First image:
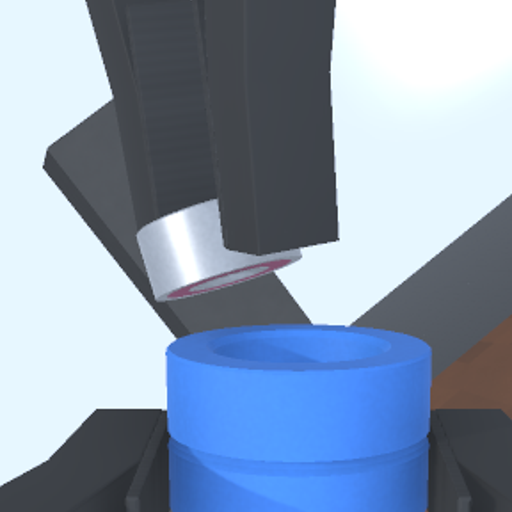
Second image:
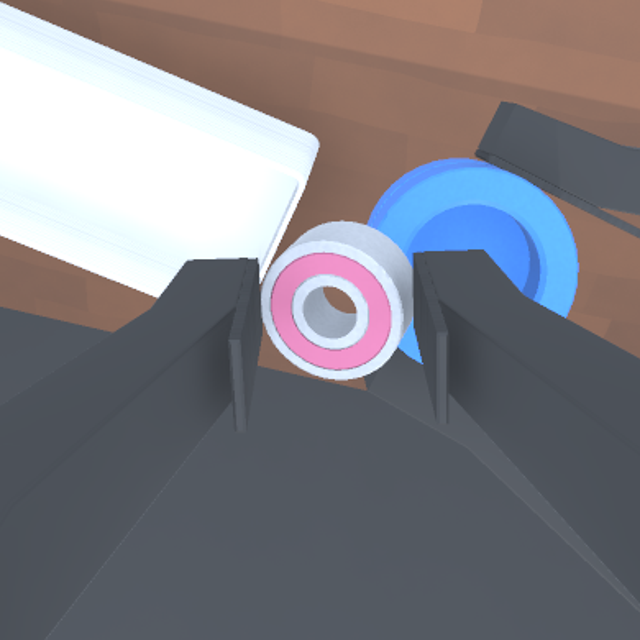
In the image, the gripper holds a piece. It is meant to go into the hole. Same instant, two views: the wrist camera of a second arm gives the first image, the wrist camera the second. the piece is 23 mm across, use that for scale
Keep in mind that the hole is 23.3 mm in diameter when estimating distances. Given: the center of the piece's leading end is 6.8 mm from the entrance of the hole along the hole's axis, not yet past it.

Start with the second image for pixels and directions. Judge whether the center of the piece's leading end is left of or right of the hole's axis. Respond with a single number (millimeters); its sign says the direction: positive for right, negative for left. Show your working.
Leading end at (348, 288), hole at (472, 273)
Gap along the axis ≈ 6.8 mm
Pushed straight in, it lands at (347, 280)
Its miss has a component of 125.1 px left
Scale that way ≈ 5.91 px/mm
Offset = 125.1 / 5.91 = 21.2 mm
Answer: -21.2

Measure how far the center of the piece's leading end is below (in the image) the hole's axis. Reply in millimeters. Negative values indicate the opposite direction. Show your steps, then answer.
Leading end at (348, 288), hole at (472, 273)
Gap along the axis ≈ 6.8 mm
Pushed straight in, it lands at (347, 280)
Its miss has a component of 7.2 px down in the image
Scale that way ≈ 5.81 px/mm
Offset = 7.2 / 5.81 = 1.2 mm
Answer: 1.2

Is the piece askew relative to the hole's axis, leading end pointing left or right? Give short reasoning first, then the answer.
Leading end at (348, 288)
10 mm back along its center line: (330, 312)
If it were straight, that would be at (349, 301)
The difference has a component of 19.4 px left
At about 6.54 px/mm, that's 19.4 / 6.54 = 3.0 mm
Its rear end leans asin(3.0 / 10) = 17° that way, so its leading end points right
Answer: Right

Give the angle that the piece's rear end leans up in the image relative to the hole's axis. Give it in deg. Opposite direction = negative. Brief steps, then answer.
Leading end at (348, 288)
10 mm back along its center line: (330, 312)
If it were straight, that would be at (349, 301)
The difference has a component of 11.1 px down in the image
At about 6.39 px/mm, that's 11.1 / 6.39 = 1.7 mm
Its rear end leans asin(1.7 / 10) = 10° that way, so its leading end points up in the image
Answer: -10
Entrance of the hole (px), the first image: (298, 344)
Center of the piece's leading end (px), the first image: (229, 278)
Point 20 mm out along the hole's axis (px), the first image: (298, 195)
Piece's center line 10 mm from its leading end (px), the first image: (210, 215)
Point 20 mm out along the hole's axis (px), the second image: (491, 298)
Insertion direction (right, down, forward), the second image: [-0.01, -0.17, 0.99]
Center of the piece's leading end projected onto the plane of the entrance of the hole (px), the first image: (230, 323)

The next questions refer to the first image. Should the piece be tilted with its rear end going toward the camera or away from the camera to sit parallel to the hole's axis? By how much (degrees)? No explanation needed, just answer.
12° toward

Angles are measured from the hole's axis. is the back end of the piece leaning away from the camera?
yes

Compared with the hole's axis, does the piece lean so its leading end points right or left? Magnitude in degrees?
16° right

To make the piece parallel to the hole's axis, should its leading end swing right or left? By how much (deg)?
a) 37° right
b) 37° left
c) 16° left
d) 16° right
c
